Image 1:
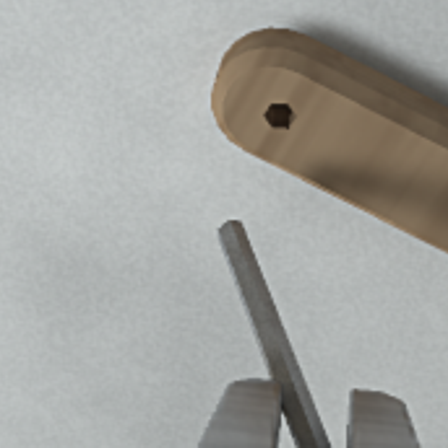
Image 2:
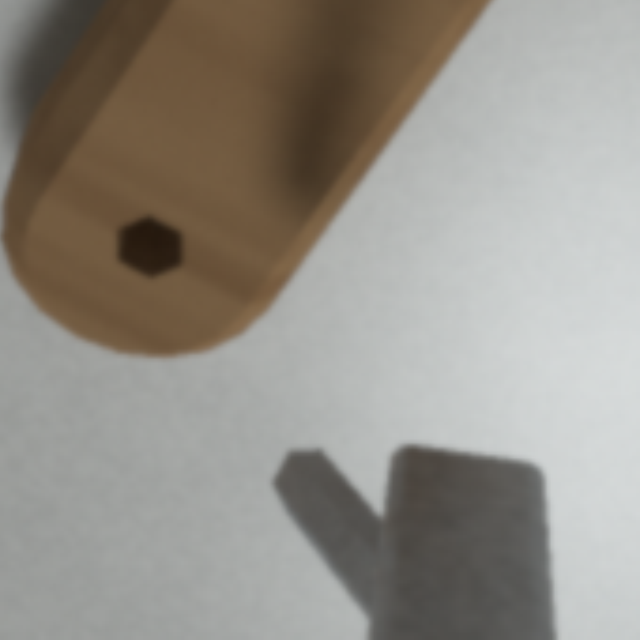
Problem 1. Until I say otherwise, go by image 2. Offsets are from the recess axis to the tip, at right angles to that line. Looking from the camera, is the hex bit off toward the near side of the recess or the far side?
Far side
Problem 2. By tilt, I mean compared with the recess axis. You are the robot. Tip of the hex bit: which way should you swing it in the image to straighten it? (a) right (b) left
a
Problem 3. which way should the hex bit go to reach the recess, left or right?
left
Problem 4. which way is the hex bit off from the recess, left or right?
right
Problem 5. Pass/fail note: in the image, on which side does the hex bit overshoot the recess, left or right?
Right
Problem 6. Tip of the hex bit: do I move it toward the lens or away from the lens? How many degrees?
Toward the lens, 29.6°
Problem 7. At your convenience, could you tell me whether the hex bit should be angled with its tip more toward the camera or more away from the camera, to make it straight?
Toward
